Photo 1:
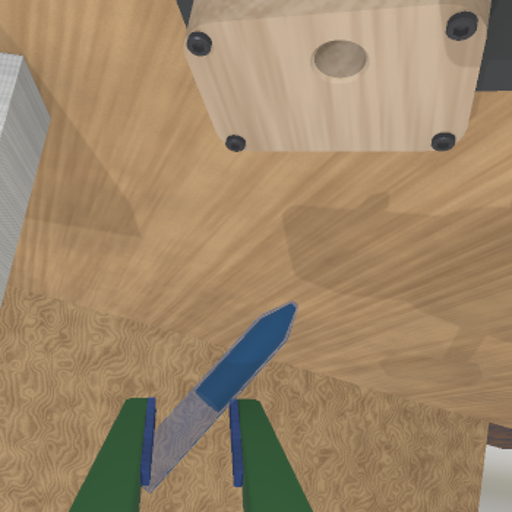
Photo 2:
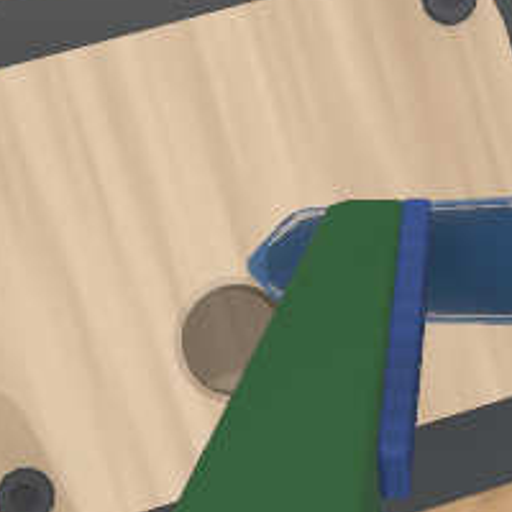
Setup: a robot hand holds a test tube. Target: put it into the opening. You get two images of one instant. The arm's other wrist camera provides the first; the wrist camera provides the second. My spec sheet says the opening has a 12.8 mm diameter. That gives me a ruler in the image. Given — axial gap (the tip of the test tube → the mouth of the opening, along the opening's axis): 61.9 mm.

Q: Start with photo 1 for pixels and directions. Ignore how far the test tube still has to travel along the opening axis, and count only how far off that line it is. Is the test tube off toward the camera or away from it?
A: away

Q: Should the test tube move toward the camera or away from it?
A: toward

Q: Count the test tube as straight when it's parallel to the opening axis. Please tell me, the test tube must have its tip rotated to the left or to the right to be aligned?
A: To the left.

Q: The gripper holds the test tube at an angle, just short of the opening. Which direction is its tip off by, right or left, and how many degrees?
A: Right, 30 degrees

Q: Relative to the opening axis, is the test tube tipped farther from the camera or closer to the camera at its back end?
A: Closer

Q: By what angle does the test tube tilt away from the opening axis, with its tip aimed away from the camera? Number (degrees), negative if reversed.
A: 4
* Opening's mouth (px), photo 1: [339, 62]
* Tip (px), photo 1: [295, 304]
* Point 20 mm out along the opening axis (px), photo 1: [326, 134]
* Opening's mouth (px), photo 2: [238, 340]
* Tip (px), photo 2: [258, 265]
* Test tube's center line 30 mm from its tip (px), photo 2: [486, 261]
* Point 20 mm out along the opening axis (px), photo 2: [245, 340]
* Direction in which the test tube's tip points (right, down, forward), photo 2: [-0.65, 0.03, 0.76]
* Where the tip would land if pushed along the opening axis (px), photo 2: [234, 284]
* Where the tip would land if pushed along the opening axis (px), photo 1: [335, 80]

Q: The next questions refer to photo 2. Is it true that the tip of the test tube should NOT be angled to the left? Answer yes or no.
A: yes

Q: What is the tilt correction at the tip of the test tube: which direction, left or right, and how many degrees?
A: Right, 30°
